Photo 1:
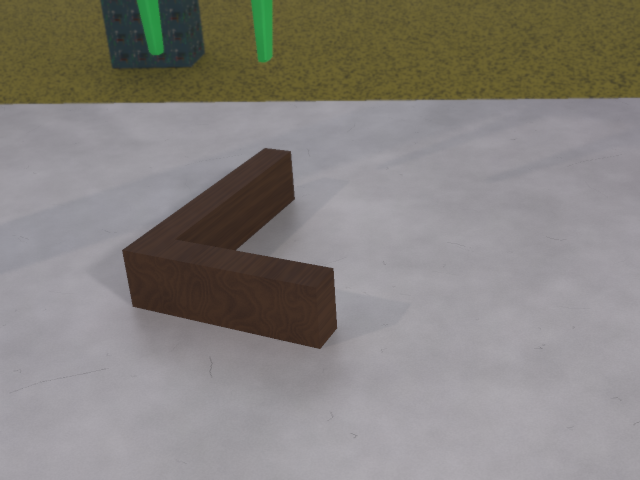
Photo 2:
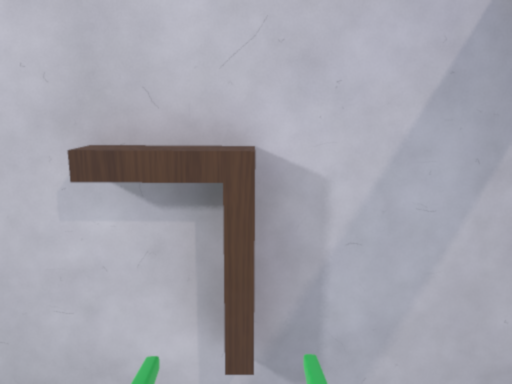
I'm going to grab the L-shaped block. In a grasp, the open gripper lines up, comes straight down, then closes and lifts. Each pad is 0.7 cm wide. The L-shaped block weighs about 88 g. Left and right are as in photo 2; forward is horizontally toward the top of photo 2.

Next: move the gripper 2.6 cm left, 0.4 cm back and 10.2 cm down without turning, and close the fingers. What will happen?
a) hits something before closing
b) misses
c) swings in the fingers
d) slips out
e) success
a

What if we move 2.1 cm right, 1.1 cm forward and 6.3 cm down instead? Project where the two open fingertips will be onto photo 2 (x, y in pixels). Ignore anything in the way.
(220, 277) and (326, 276)

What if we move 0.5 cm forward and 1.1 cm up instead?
(152, 367) and (307, 366)
